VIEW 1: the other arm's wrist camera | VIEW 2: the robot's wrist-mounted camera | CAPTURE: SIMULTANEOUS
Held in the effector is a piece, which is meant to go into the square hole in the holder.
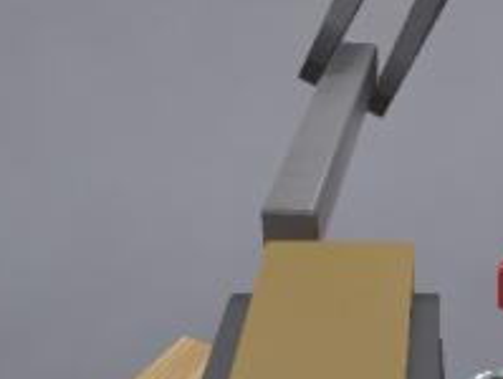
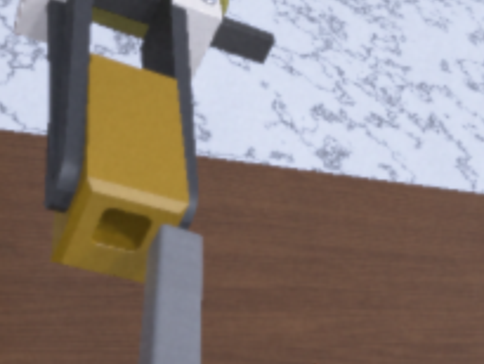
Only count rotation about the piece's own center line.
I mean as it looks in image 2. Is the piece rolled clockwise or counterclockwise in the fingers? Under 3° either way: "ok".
clockwise

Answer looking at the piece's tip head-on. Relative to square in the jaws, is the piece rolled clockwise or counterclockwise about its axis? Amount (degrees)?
25.5° counterclockwise
